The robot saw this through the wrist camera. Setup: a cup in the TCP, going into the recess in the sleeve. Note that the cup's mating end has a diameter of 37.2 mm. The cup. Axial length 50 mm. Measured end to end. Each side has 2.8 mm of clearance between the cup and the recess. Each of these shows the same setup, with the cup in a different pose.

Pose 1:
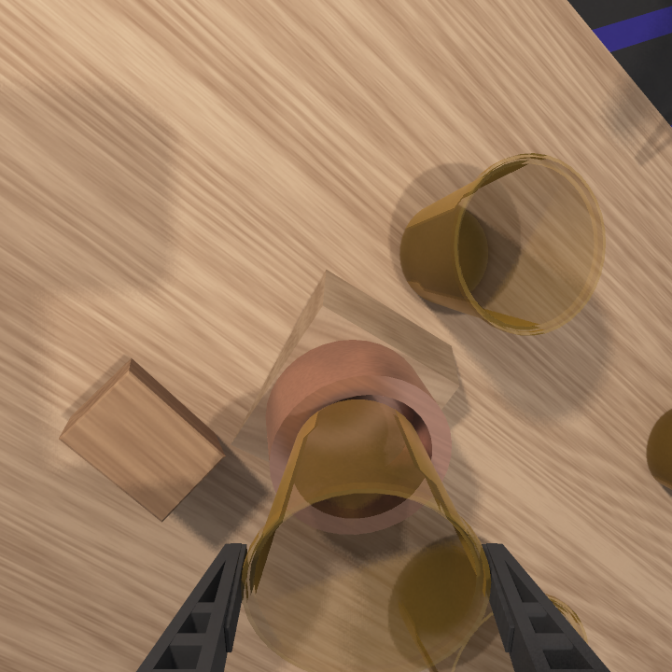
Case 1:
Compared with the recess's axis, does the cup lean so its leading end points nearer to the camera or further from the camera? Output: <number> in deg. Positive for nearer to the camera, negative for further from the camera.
-3
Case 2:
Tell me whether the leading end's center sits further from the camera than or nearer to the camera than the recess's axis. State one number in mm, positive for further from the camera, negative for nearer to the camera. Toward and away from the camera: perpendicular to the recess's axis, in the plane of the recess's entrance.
-4
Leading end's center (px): (357,456)
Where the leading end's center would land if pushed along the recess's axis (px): (355,451)
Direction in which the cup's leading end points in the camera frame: [0.00, -0.36, 0.93]
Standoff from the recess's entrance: 3 mm

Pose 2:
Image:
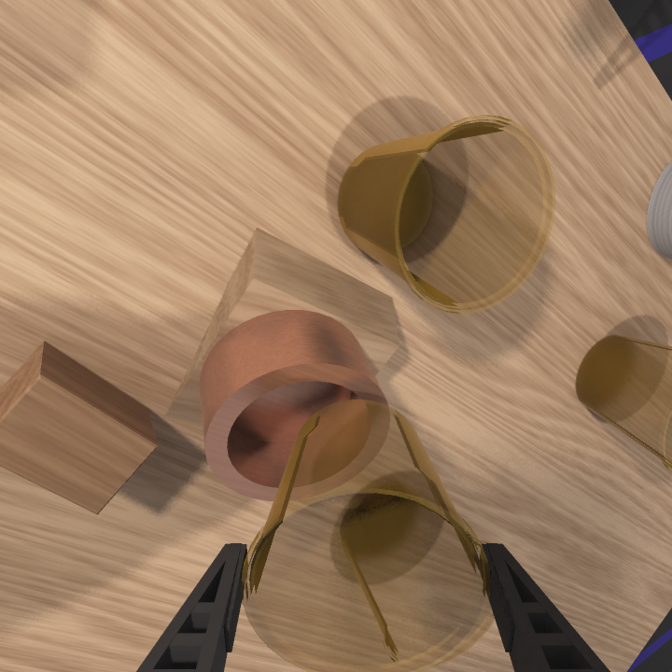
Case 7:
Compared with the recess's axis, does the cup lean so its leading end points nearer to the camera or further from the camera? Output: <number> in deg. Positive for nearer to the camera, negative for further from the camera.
-18
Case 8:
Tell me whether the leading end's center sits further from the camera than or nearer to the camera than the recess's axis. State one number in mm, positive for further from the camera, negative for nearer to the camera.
6
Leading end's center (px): (357,456)
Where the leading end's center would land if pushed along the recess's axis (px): (349,435)
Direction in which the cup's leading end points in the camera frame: [0.00, -0.36, 0.93]
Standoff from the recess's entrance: 9 mm

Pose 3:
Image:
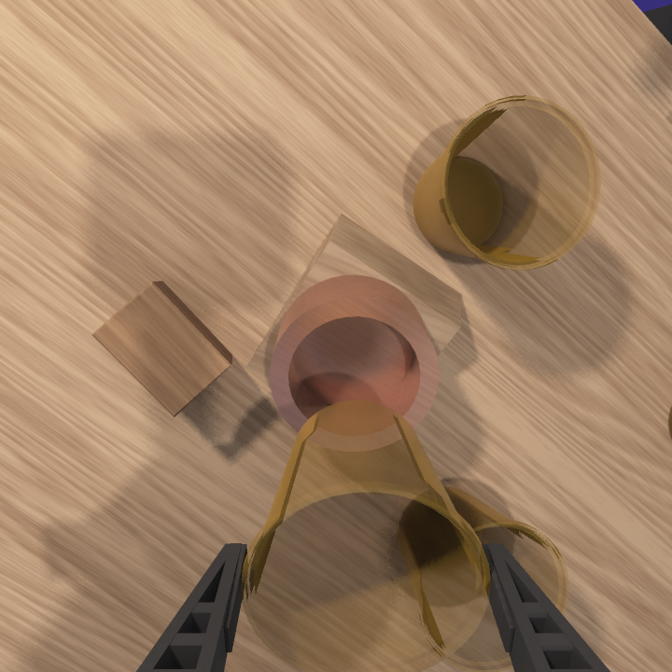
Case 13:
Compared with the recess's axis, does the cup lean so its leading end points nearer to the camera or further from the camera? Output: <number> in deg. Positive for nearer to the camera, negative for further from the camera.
0
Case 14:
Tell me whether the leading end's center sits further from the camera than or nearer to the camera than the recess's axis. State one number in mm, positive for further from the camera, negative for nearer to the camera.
13
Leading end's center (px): (356,457)
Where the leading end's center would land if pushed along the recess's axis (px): (353,413)
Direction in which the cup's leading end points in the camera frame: [0.00, -0.35, 0.94]
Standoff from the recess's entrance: 26 mm

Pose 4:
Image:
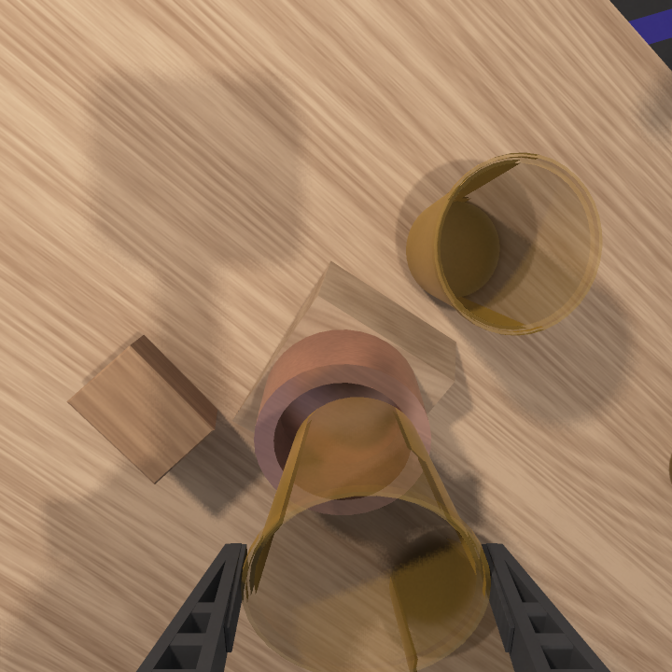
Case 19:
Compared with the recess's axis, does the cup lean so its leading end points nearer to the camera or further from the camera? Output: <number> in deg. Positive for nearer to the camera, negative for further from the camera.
0
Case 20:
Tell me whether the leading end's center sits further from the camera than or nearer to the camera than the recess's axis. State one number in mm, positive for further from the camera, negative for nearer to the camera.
-4
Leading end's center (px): (356,453)
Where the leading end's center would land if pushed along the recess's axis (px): (355,431)
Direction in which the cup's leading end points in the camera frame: [0.00, -0.38, 0.92]
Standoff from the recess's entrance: 12 mm

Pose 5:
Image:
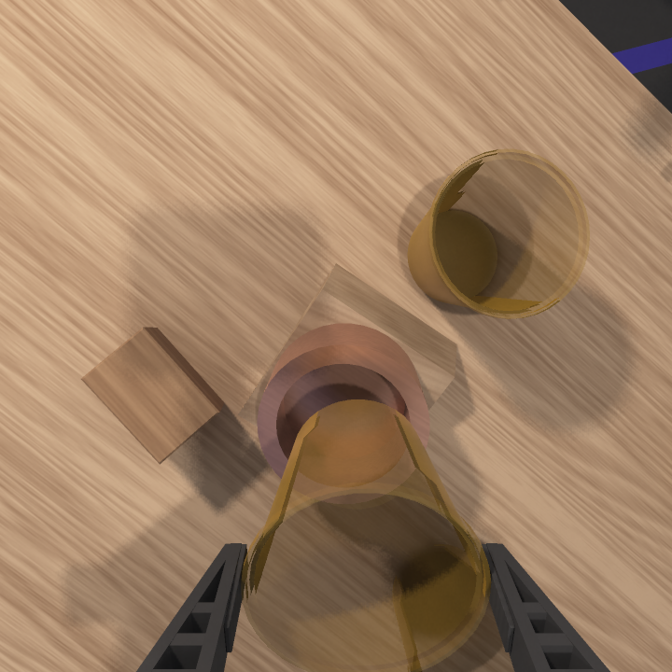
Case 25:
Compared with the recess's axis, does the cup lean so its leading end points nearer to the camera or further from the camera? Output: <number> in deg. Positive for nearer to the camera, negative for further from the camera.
6
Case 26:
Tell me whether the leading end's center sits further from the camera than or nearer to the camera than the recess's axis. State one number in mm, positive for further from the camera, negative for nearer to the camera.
1
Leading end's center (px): (357,456)
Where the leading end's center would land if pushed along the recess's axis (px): (356,430)
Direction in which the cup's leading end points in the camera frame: [0.00, -0.36, 0.93]
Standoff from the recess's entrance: 18 mm
